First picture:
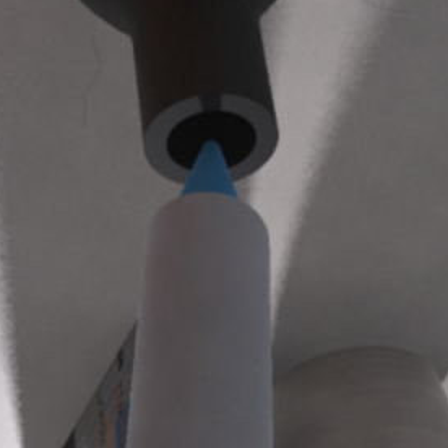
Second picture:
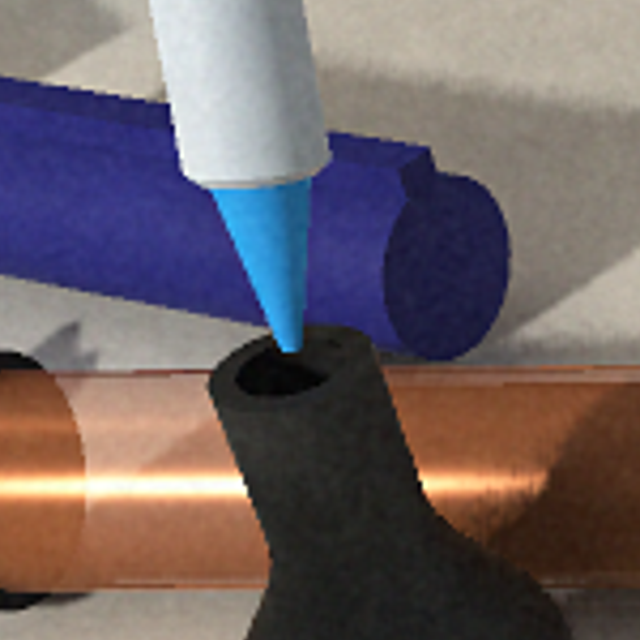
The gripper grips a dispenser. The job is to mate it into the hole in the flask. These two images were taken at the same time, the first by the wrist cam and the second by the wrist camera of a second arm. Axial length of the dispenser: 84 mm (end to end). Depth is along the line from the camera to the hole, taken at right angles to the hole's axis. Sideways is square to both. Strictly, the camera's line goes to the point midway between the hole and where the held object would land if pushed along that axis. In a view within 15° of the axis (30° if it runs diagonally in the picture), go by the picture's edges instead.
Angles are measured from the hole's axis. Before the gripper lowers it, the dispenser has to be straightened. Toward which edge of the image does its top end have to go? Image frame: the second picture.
Left

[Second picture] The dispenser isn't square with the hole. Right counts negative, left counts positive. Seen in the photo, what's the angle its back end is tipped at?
-9°

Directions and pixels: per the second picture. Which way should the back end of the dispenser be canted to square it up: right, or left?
It should be canted left.

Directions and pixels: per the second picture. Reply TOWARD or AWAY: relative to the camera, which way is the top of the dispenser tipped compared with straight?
AWAY
